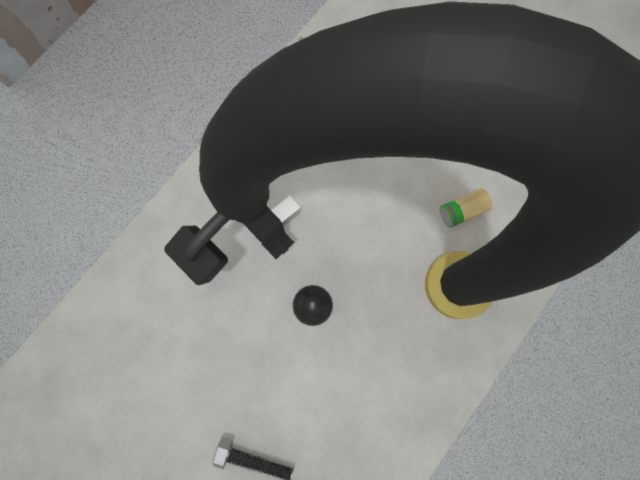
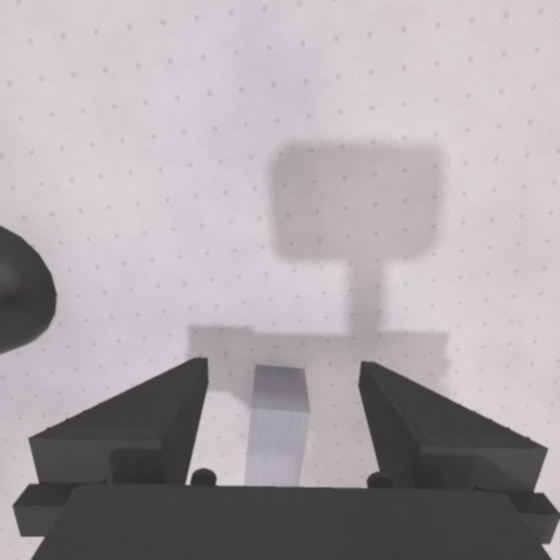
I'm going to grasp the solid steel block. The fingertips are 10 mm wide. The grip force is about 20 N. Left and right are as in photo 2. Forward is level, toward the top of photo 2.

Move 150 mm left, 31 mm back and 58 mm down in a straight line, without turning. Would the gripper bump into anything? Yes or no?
Yes
